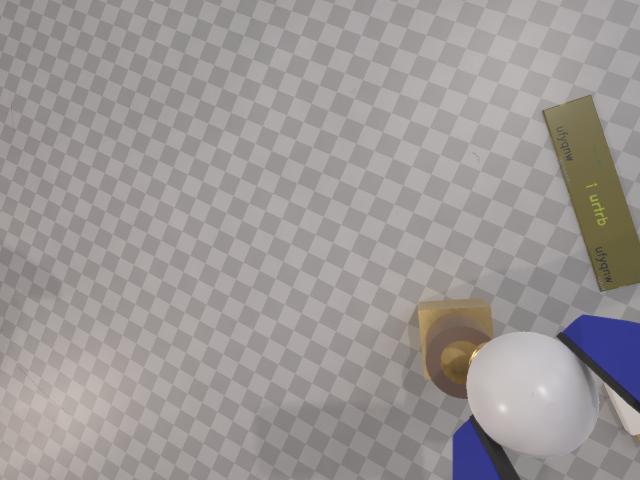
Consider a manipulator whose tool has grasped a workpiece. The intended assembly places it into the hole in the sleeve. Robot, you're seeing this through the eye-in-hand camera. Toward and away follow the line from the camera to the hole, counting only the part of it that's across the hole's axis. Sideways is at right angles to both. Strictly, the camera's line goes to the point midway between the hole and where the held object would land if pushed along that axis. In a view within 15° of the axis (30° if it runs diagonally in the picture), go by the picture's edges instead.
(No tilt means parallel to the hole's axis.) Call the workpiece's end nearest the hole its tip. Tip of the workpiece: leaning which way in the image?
Left
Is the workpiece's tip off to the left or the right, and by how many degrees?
The left, 8.7°
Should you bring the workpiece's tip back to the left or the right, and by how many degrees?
The right, 8.7°
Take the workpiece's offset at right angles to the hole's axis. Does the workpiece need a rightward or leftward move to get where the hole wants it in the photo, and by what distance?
Leftward, 8.1 mm
